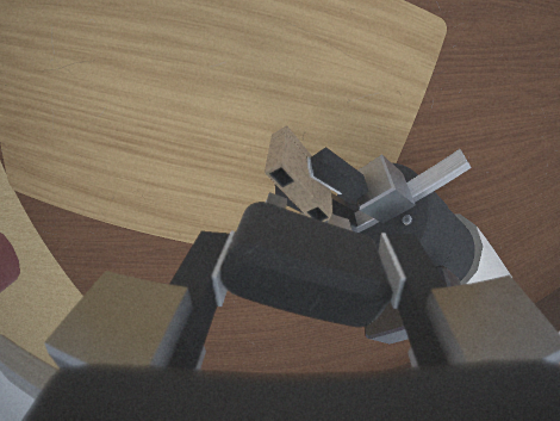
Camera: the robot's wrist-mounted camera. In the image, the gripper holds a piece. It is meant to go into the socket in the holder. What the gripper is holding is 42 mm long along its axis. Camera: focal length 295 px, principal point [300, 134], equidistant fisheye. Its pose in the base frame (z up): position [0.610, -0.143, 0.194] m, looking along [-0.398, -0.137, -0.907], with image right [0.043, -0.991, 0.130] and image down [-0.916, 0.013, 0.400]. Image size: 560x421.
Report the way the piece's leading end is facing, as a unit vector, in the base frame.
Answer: [-0.19, -0.15, -0.97]

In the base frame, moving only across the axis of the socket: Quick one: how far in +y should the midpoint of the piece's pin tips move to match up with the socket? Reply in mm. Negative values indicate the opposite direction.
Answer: 2.4

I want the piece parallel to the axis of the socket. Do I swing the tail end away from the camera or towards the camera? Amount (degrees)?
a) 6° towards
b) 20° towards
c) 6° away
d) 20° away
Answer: d

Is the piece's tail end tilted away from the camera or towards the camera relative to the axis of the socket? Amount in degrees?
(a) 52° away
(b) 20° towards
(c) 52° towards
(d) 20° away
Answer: b

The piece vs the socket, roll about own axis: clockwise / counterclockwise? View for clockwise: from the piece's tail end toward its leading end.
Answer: Counterclockwise

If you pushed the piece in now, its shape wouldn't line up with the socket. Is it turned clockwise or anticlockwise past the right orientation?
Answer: It's turned anticlockwise past it.

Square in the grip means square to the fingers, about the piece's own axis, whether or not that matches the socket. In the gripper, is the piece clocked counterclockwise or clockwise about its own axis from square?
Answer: Clockwise

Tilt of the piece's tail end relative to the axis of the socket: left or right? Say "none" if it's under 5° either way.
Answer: none

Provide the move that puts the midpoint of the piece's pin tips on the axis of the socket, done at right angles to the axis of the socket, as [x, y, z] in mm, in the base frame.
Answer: [-0.4, 2.4, -0.4]

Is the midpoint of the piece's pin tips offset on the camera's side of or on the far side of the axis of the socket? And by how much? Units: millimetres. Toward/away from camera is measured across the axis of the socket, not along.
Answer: 0.3 mm to the camera's side

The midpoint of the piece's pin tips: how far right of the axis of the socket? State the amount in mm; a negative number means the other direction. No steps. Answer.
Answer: 2.4

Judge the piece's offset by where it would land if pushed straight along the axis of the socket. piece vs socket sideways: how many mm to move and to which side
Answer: 2.4 mm, left
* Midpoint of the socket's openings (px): [300, 197]
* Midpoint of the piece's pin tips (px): [307, 210]
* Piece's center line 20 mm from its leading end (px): [308, 244]
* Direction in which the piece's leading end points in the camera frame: [0.02, -0.22, 0.98]
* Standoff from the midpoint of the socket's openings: 6.7 mm
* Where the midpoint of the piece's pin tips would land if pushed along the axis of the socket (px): [307, 196]
